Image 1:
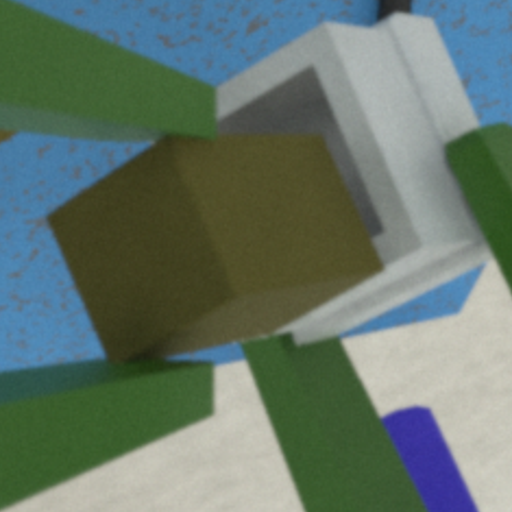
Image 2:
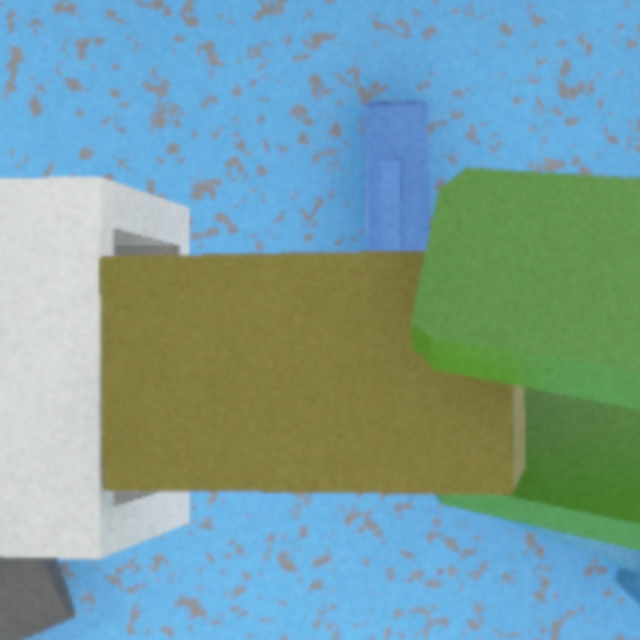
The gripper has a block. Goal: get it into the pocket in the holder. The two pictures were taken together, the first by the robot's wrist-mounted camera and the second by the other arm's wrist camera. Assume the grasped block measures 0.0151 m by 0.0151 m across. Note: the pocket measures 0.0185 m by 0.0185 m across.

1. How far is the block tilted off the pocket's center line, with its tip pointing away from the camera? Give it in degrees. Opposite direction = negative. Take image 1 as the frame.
0

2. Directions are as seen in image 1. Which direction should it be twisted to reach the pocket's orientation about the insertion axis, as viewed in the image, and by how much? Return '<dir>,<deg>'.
clockwise,2

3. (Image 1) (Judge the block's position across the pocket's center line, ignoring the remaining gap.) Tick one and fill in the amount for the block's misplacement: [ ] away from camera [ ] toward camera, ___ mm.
Toward camera, 2 mm

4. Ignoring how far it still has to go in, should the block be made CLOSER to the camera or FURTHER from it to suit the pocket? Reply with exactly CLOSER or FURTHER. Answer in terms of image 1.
FURTHER

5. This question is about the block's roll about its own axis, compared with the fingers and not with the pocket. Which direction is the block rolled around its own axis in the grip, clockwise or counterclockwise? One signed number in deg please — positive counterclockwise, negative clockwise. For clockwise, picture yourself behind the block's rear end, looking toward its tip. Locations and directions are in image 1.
27

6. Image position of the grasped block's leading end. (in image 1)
(297, 235)

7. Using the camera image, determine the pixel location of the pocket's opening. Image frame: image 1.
(277, 186)

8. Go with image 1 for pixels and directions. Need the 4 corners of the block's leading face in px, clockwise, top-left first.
(212, 203), (323, 134), (387, 269), (272, 334)

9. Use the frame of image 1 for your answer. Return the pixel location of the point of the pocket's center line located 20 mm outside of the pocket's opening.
(159, 193)

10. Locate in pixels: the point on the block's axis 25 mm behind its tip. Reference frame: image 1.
(146, 253)

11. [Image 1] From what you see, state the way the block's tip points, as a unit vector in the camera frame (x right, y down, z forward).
[0.46, -0.06, 0.89]

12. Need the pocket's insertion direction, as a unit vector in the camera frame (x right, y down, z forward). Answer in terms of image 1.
[0.45, -0.05, 0.89]

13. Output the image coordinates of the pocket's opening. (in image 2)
(148, 366)

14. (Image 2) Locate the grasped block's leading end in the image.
(131, 368)

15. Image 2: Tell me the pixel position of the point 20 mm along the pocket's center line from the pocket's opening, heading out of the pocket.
(428, 366)

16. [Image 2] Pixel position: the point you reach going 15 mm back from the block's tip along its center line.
(348, 367)

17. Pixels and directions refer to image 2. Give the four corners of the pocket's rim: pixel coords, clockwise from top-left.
(112, 228), (179, 244), (179, 486), (112, 507)

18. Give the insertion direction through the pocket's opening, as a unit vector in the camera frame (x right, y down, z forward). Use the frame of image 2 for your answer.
[-0.98, 0.00, 0.20]

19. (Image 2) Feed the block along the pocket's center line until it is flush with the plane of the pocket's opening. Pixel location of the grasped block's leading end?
(128, 368)

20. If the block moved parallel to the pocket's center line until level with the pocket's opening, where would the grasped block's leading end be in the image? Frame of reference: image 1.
(298, 235)

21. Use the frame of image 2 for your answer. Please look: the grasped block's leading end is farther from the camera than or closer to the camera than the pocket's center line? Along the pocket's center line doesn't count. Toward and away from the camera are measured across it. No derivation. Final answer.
Closer

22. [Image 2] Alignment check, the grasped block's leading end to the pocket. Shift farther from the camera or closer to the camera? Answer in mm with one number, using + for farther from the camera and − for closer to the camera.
5
